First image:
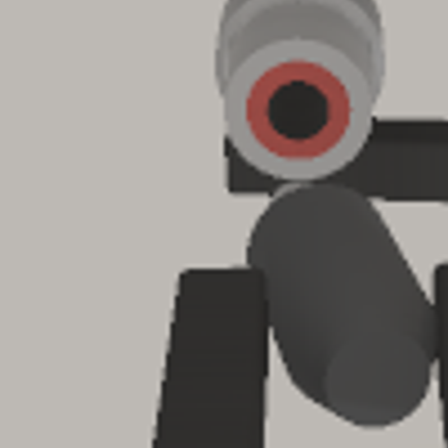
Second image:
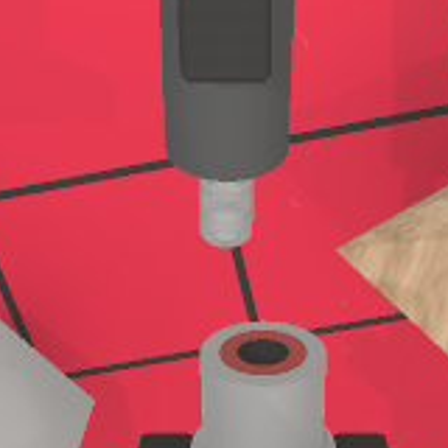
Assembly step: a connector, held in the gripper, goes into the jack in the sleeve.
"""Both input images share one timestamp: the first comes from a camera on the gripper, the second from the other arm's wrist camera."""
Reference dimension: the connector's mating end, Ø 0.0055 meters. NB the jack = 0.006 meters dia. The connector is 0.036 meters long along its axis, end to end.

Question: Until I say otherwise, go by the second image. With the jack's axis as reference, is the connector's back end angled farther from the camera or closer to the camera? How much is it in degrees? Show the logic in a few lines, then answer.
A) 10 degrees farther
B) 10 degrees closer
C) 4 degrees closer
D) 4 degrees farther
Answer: Tip at [226, 237]
10 mm back along its center line: [226, 155]
If it were straight, that would be at [224, 147]
The difference has a component of 6.8 px closer to the camera
At about 3.78 px/mm, that's 6.8 / 3.78 = 1.8 mm
Its back end leans asin(1.8 / 10) = 10° that way, so its tip points farther from the camera
So: B
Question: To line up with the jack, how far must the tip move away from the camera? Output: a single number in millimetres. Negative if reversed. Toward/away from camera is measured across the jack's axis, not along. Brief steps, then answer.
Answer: The second image: tip at [226, 237], jack at [263, 352]
The first image: tip at [296, 205], jack at [298, 110]
Let g be the gap along the axis, d the offset away from the second image's camera, and s the offset to the right in the second image
s ≈ -3.9 mm
In the second image it looks 12.1 mm out along the axis: 0.86 g + 0.51 d + 0.01 s = 12.1
In the first image it looks 0.1 mm across the axis (right is positive): -1.0 d - 0.08 s = 0.1
Solving: g = 14.0 mm, d = 0.2 mm
So: -0.2
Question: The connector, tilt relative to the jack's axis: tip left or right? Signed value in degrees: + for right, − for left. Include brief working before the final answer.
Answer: Tip at [226, 237]
10 mm back along its center line: [226, 155]
If it were straight, that would be at [224, 147]
The difference has a component of 2.0 px right
At about 9.9 px/mm, that's 2.0 / 9.9 = 0.2 mm
Its back end leans asin(0.2 / 10) = 1° that way, so its tip points left
So: -1
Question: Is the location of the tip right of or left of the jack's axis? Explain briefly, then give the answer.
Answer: Tip at [226, 237], jack at [263, 352]
Gap along the axis ≈ 14.0 mm
Pushed straight in, it lands at [228, 351]
Its miss has a component of 34.5 px left
Scale that way ≈ 8.85 px/mm
Offset = 34.5 / 8.85 = 3.9 mm
So: Left
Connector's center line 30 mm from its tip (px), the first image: [362, 345]
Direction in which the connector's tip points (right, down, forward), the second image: [-0.02, 0.69, 0.73]
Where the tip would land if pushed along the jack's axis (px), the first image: [298, 149]
